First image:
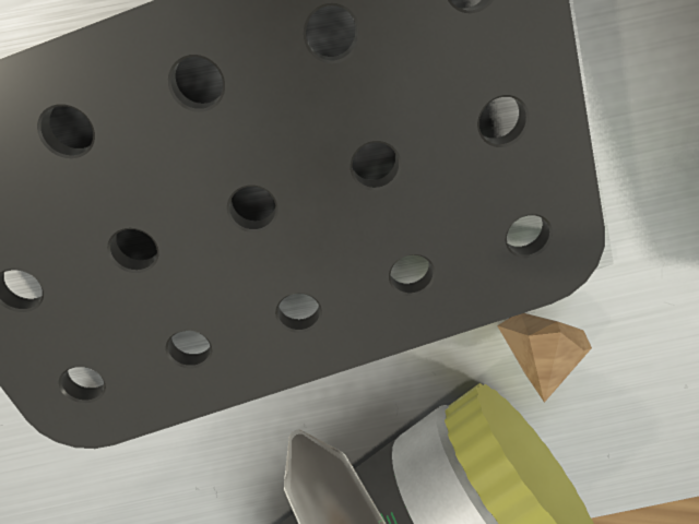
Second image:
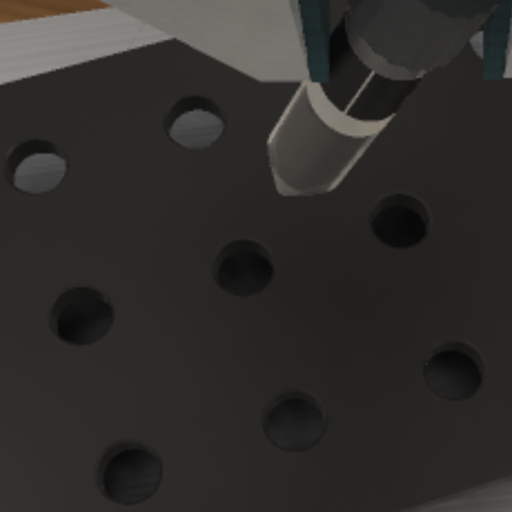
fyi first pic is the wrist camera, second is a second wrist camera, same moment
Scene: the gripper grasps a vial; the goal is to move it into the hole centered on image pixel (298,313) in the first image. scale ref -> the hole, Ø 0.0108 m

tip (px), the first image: (296, 436)
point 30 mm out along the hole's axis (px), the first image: (299, 387)
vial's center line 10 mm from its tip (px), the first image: (319, 480)
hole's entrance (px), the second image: (294, 419)
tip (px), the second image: (285, 186)
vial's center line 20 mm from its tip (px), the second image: (338, 111)
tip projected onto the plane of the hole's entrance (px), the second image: (295, 340)
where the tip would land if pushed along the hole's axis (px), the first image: (296, 261)

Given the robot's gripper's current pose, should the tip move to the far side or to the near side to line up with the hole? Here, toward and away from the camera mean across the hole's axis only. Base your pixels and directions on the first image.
far side

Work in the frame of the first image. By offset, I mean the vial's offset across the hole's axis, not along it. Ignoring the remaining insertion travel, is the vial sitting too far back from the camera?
No.

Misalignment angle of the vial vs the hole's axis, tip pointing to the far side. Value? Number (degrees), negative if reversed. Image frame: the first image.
1

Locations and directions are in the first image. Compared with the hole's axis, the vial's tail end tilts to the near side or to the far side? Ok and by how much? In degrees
near side, 1 deg

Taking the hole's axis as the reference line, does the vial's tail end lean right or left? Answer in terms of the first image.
right

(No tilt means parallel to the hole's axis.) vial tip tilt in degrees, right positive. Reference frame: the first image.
-19

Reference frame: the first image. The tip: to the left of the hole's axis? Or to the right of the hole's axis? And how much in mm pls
left, 0.5 mm

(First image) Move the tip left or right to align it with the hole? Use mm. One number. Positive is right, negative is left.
0.5

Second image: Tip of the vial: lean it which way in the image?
Right

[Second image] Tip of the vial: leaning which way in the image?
Left
